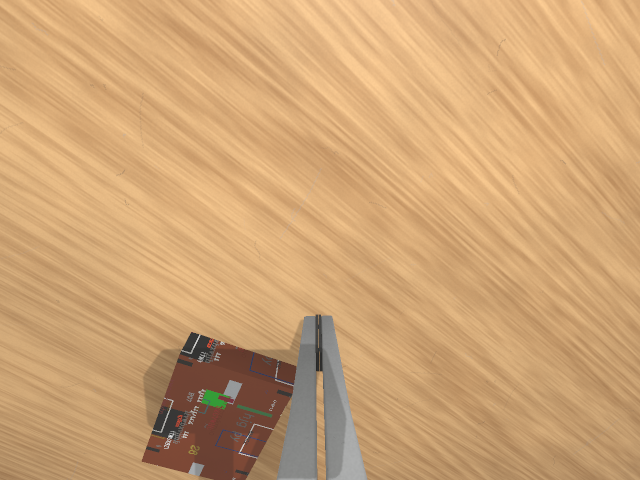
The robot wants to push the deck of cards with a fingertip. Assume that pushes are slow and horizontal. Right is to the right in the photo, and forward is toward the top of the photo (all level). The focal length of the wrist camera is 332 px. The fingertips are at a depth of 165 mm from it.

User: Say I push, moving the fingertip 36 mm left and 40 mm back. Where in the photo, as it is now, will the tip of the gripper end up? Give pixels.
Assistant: (252, 384)

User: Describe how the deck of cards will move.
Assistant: It slides along with almost no turn.
